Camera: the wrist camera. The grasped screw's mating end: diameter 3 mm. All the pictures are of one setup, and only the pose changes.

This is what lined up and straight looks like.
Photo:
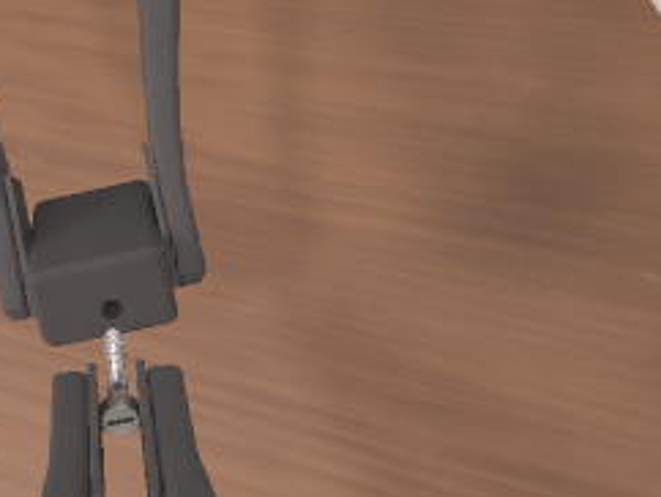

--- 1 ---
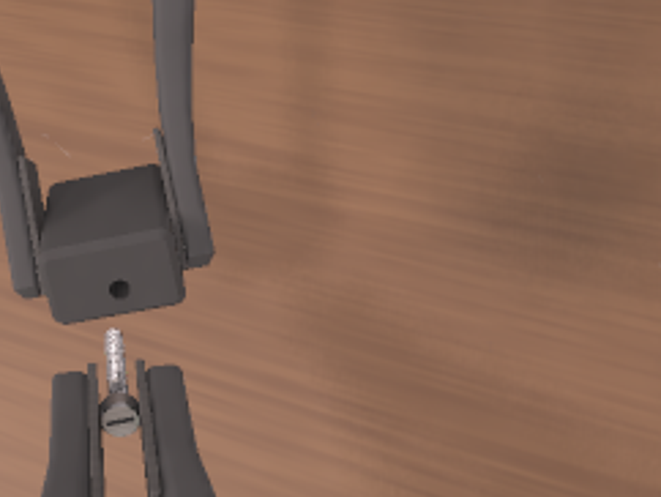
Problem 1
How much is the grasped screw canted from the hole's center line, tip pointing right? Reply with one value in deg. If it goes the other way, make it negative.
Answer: -2
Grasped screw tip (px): (113, 335)
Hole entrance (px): (120, 289)
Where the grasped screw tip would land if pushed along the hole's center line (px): (113, 297)
